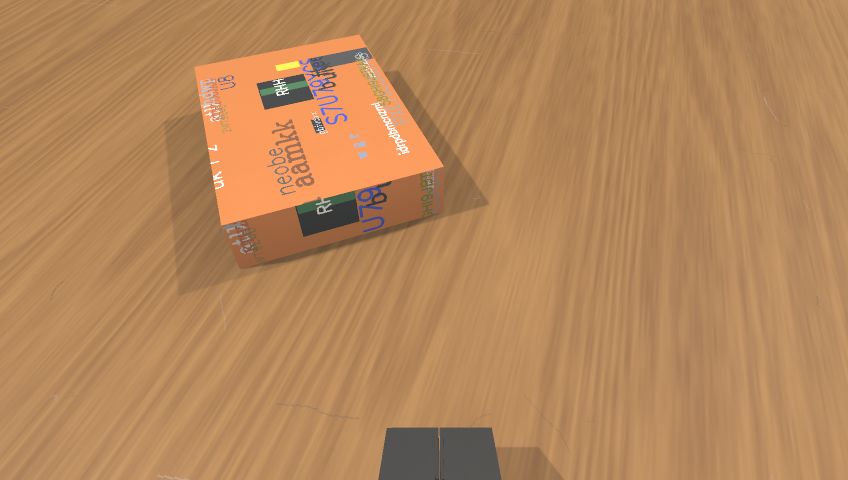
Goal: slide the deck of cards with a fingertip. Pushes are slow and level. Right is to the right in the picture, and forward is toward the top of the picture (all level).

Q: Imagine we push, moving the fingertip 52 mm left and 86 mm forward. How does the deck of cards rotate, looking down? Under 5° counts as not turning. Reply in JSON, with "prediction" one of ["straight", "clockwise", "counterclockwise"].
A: {"prediction": "clockwise"}
